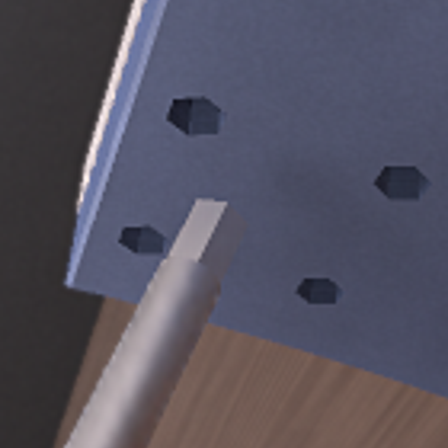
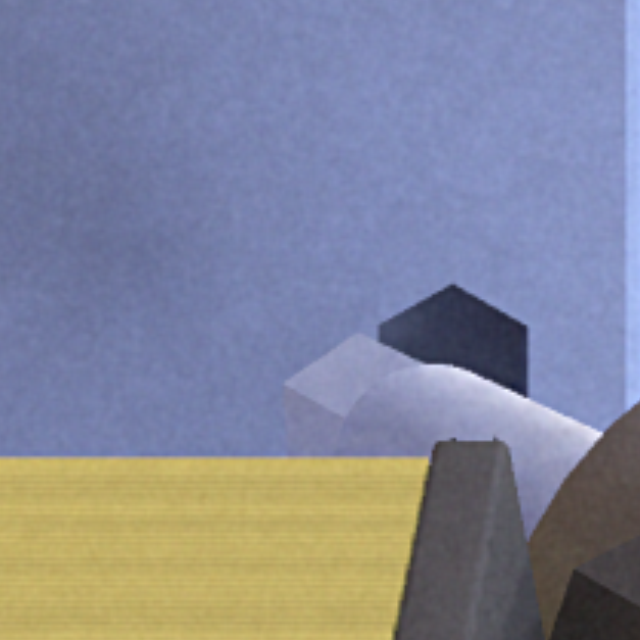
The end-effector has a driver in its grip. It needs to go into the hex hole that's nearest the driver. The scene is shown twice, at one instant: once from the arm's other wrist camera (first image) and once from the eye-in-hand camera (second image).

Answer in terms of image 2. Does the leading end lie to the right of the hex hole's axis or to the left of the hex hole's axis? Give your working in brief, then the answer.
Leading end at x=360, y=420, hex hole at x=453, y=367
Gap along the axis ≈ 14.8 mm
Pushed straight in, it lands at x=361, y=363
Its miss has a component of 92.2 px to the left
Scale that way ≈ 22.62 px/mm
Offset = 92.2 / 22.62 = 4.1 mm
Answer: Left
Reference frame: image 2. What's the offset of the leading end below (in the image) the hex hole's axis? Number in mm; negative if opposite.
-0.3
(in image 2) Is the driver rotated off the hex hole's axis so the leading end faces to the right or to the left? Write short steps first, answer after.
Leading end at x=360, y=420
30 mm back along its center line: x=599, y=552
If it were straight, that would be at x=357, y=576
The difference has a component of 242.8 px to the right
At about 30.37 px/mm, that's 242.8 / 30.37 = 8.0 mm
Its tail end leans asin(8.0 / 30) = 15° that way, so its leading end points to the left
Answer: Left
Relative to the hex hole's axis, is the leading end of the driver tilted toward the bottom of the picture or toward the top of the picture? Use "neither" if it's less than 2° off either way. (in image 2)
neither
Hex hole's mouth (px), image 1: x=196, y=116
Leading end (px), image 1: x=220, y=218
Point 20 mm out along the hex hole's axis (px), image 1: x=182, y=242
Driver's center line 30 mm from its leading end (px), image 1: x=119, y=422
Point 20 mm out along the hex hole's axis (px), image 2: x=464, y=446
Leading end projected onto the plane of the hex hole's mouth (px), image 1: x=228, y=126
